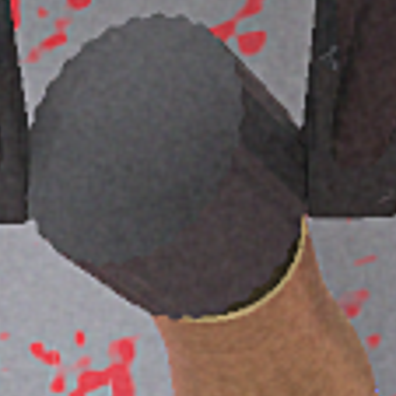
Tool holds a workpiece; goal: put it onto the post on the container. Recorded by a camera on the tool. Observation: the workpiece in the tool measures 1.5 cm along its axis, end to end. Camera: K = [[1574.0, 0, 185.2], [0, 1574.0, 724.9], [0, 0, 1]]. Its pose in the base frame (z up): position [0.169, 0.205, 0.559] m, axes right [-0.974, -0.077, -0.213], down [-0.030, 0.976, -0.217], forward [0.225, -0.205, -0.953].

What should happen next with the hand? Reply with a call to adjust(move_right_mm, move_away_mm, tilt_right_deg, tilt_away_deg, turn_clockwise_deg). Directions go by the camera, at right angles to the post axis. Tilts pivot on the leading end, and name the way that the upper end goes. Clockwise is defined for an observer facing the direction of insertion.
adjust(-0.1, 0.0, 17, -2, 0)

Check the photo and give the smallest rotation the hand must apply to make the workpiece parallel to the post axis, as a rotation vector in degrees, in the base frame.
[5, -16, 0]

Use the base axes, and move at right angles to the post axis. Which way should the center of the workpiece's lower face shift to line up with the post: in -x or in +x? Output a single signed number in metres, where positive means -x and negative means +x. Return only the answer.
-0.0001

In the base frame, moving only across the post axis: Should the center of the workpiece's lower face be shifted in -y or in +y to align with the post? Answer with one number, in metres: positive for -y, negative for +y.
0.0000

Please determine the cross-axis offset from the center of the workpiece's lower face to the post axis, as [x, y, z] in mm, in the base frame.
[0.1, 0.0, 0.0]
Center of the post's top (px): (214, 235)
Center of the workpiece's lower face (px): (202, 204)
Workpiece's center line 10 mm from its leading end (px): (152, 160)
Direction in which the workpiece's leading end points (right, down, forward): [0.49, 0.13, 0.86]
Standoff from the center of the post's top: 0.0062 m
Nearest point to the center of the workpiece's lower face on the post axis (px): (202, 204)
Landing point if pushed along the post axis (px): (214, 235)
